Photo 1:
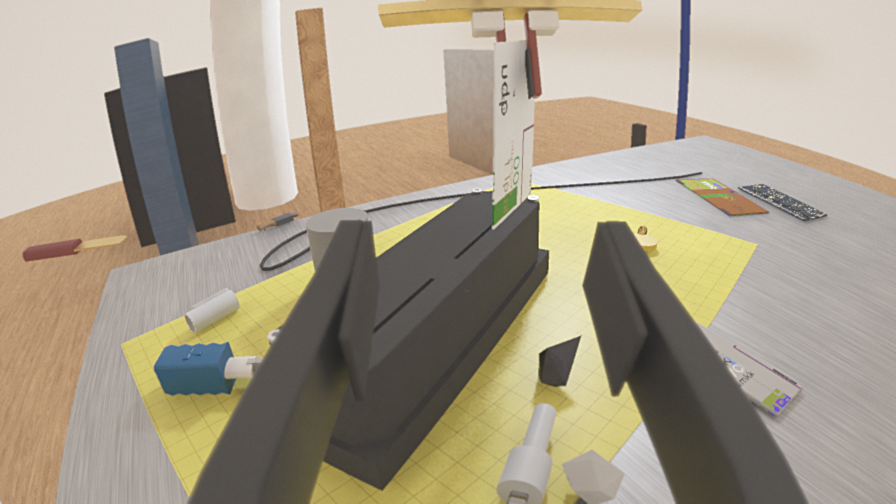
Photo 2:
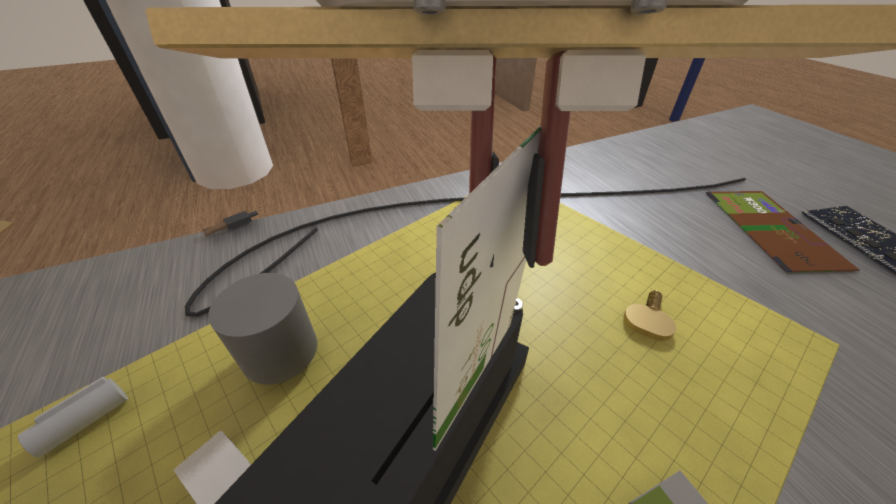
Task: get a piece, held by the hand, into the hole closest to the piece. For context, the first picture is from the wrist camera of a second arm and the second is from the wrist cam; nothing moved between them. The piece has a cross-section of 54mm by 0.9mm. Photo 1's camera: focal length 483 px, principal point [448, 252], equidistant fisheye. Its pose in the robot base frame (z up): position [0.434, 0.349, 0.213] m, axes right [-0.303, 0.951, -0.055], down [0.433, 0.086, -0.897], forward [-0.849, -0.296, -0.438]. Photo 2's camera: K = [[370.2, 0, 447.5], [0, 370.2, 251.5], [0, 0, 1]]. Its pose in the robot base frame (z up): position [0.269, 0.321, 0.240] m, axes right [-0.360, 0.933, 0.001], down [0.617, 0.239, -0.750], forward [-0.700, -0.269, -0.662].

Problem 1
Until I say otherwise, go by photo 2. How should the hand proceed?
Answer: Shift the piece 18 mm to the left and 5 mm nearer to the camera. Then guide it straight in.
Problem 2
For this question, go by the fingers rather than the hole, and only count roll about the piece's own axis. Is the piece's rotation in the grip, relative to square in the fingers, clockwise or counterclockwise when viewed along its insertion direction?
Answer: Clockwise
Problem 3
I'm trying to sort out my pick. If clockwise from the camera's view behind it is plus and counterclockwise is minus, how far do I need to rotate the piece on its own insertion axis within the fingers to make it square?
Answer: -30°
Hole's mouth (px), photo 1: [480, 236]
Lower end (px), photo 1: [513, 210]
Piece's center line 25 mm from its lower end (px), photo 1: [514, 163]
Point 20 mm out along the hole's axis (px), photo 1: [479, 199]
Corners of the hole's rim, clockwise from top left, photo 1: [453, 258], [499, 217], [503, 217], [457, 258]
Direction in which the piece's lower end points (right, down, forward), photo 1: [0.02, 0.89, 0.46]
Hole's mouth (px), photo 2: [425, 408]
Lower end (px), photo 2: [476, 379]
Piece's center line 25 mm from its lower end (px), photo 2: [483, 337]
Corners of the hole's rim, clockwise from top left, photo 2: [461, 351], [466, 353], [376, 484], [371, 480]
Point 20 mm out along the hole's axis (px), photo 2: [422, 379]
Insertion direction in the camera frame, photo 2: [0.00, 0.75, 0.66]
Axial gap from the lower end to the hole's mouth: 11 mm
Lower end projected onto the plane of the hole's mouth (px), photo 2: [475, 395]
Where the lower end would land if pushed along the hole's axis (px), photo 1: [513, 229]
